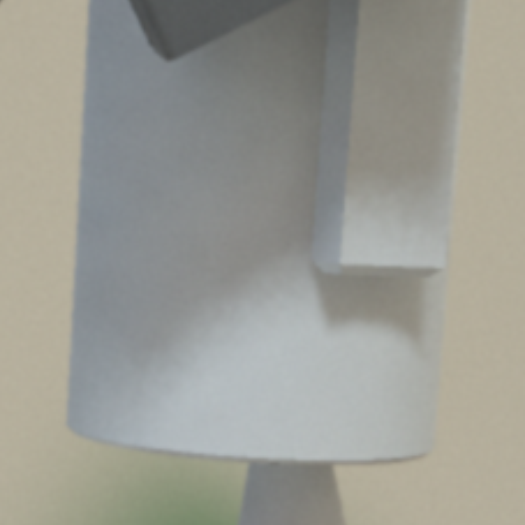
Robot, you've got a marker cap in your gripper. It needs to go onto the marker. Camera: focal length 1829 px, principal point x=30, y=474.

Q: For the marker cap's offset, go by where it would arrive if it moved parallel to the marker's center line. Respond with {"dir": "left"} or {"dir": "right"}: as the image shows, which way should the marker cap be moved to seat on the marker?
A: {"dir": "right"}

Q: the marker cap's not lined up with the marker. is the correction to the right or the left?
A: to the right

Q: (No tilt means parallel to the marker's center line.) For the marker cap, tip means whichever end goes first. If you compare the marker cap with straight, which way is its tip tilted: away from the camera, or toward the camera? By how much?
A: Toward the camera, 4 degrees

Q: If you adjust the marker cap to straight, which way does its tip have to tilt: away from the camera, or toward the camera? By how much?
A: Away from the camera, 4 degrees

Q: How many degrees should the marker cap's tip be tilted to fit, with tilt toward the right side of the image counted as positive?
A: 5°

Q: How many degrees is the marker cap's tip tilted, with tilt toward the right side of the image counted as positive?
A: -5°

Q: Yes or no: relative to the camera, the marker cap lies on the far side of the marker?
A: No

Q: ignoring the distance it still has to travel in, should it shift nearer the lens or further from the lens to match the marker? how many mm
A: further from the lens, 3.3 mm
